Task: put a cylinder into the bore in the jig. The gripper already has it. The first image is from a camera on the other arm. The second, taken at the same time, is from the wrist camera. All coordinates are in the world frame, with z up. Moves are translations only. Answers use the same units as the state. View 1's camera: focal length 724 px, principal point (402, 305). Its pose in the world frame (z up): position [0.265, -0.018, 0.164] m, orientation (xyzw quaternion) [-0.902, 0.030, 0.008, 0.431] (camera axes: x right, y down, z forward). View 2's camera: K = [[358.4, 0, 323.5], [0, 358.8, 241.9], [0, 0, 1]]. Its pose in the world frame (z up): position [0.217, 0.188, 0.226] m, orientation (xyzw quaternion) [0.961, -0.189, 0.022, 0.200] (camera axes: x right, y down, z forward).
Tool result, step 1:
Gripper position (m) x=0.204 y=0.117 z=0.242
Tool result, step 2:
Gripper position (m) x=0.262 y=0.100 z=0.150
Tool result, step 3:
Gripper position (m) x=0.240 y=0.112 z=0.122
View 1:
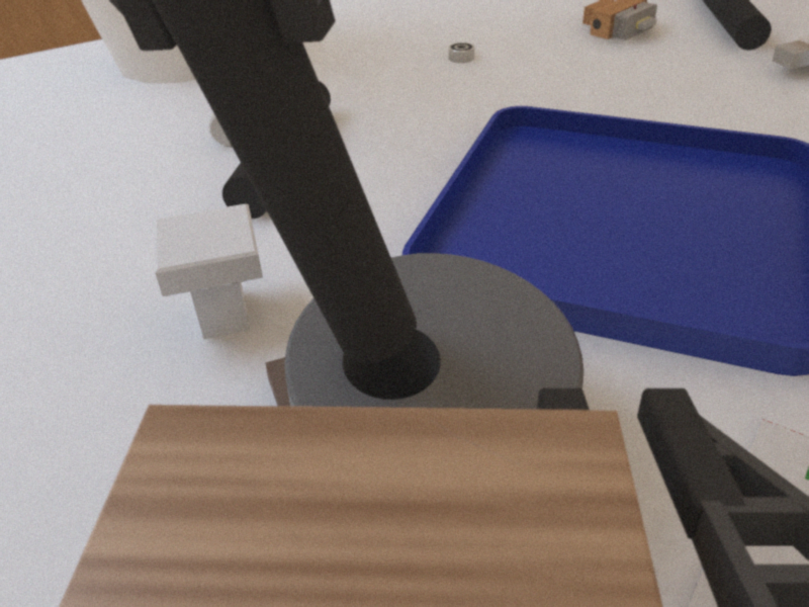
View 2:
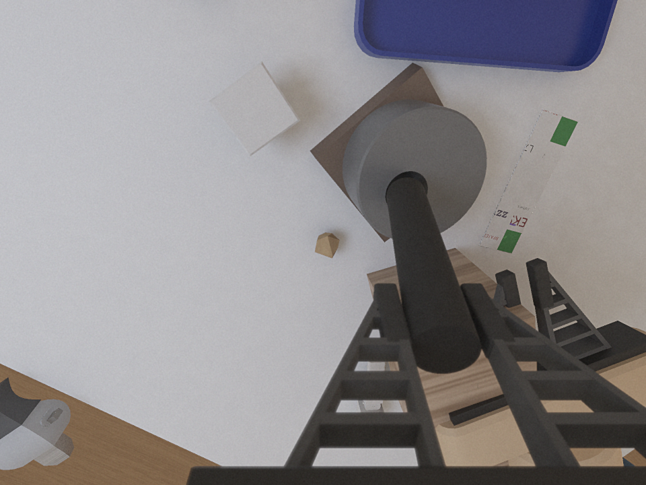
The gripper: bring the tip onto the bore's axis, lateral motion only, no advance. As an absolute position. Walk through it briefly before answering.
Now at x=0.240 y=0.112 z=0.122
Move by x=0.003 y=-0.003 z=-0.001
x: 0.240 + 0.003 = 0.243
y: 0.112 - 0.003 = 0.109
z: 0.122 - 0.001 = 0.121
So: x=0.243 y=0.109 z=0.121
